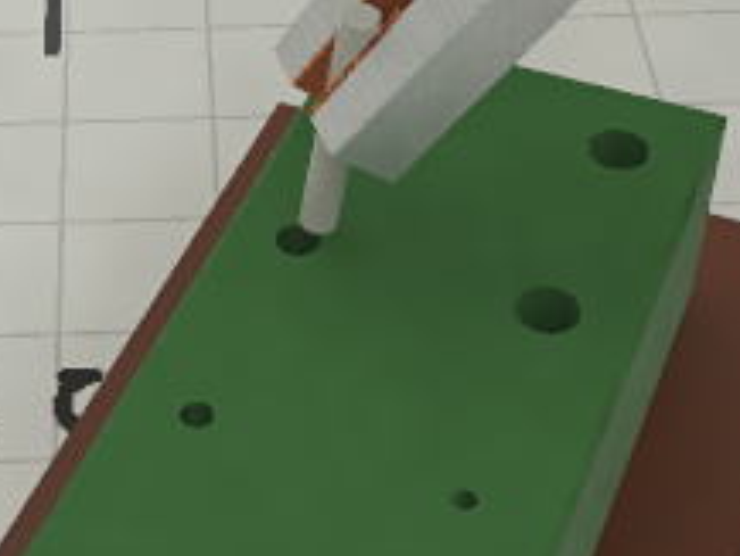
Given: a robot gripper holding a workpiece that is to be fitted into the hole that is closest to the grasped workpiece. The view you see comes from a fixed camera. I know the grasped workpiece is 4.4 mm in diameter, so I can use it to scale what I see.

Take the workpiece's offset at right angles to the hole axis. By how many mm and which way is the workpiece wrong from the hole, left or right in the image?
2.1 mm right
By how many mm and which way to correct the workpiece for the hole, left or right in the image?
2.1 mm left
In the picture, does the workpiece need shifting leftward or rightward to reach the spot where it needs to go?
It needs shifting leftward.
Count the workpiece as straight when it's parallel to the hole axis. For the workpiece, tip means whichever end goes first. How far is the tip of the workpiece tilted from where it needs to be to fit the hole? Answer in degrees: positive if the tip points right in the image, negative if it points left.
-7°
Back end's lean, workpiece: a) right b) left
a
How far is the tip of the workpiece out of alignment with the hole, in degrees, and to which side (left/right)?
7 degrees, left
